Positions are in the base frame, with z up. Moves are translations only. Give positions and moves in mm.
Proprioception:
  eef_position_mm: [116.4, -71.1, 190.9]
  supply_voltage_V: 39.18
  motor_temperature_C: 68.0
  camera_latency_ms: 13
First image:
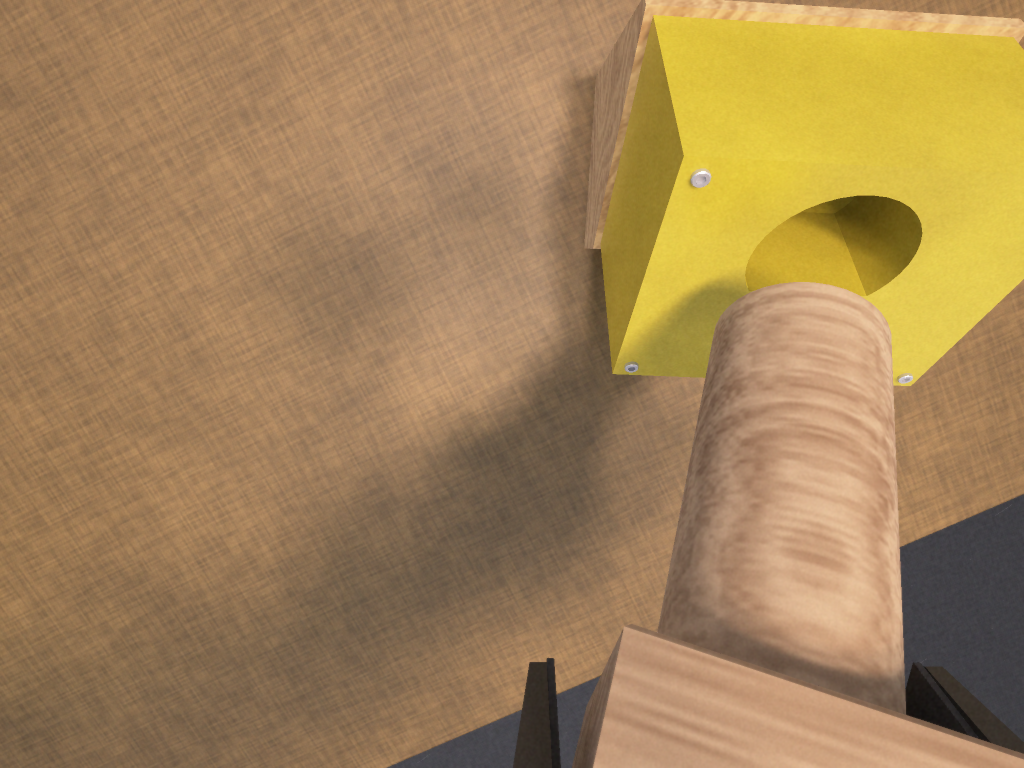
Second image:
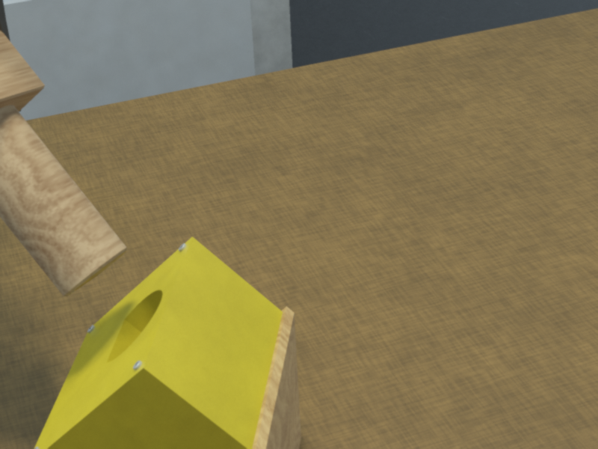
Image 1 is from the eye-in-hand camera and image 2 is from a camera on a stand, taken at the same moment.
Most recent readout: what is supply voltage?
39.18 V
